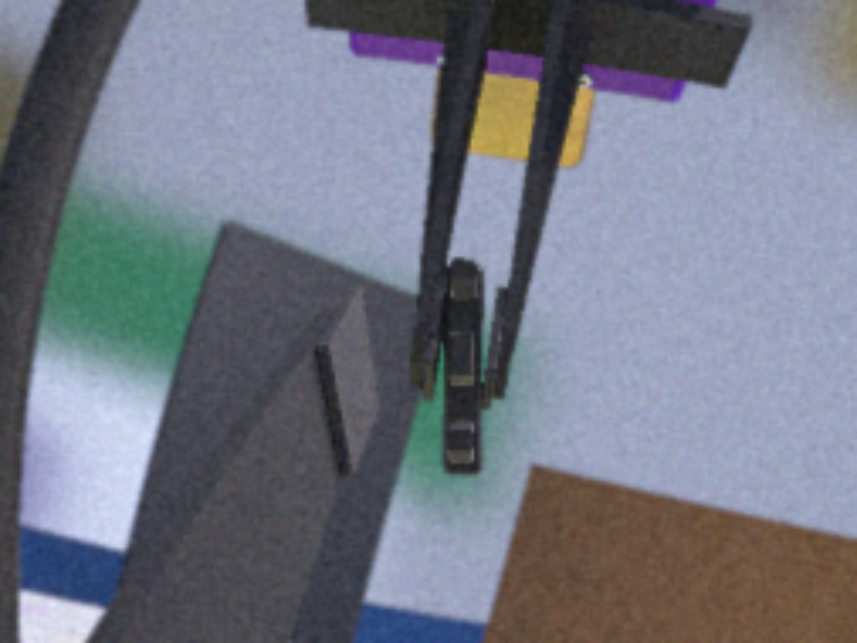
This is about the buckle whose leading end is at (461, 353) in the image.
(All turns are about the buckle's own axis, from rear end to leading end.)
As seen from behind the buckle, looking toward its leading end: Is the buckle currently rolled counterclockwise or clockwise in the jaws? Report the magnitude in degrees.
Clockwise, 7 degrees
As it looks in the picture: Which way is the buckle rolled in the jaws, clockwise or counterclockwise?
Counterclockwise
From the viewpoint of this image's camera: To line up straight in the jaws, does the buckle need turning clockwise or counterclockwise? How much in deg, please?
Clockwise, 7 degrees
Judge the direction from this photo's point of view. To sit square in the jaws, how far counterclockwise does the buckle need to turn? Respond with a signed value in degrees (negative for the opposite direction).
-7
